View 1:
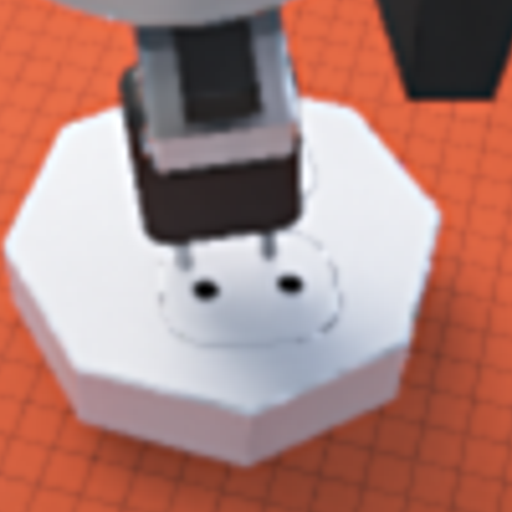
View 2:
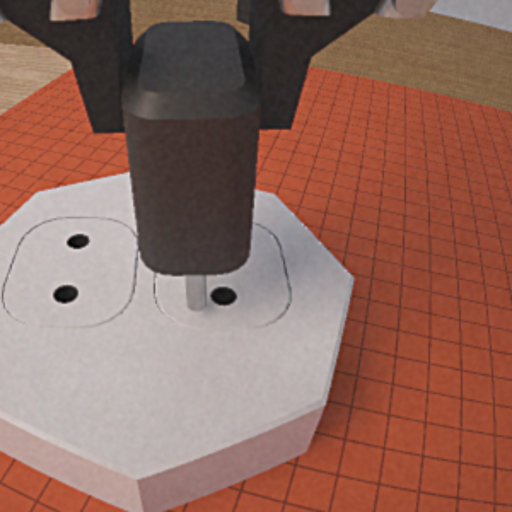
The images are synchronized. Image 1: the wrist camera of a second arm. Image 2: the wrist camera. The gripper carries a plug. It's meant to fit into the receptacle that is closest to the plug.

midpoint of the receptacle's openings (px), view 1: [248, 286]
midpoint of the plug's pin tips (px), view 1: [226, 259]
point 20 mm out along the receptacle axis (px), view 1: [251, 229]
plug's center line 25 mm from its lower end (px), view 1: [218, 182]
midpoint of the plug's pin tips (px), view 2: [195, 272]
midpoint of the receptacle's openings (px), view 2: [221, 267]
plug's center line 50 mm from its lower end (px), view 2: [191, 76]
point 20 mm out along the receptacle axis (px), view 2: [226, 200]
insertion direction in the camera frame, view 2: [-0.04, 0.81, 0.58]
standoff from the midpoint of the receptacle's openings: 2.3 mm
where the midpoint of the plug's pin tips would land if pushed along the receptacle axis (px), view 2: [195, 279]
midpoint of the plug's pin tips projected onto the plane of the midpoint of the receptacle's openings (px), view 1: [226, 266]

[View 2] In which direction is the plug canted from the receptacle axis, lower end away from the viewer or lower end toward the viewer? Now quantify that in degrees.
away, 5.5°

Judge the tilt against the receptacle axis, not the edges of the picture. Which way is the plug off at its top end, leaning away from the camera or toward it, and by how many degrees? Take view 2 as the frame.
Toward the camera, 5.5°

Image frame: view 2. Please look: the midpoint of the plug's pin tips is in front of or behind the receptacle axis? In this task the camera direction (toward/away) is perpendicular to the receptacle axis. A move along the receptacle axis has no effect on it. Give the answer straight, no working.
in front

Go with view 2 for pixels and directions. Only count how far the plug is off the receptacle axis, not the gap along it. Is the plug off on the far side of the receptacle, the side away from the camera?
No

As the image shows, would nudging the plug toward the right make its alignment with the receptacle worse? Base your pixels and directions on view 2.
No

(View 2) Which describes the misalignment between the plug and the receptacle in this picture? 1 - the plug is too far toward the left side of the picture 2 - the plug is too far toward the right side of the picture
1

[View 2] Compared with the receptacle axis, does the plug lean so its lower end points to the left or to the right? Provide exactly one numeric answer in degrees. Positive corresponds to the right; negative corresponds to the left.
1.9

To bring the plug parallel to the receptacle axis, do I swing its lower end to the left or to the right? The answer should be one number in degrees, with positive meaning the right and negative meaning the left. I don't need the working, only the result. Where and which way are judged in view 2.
-1.9

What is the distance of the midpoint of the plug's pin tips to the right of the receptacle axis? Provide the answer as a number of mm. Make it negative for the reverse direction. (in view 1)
-5.1

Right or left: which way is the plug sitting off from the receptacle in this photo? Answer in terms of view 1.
left
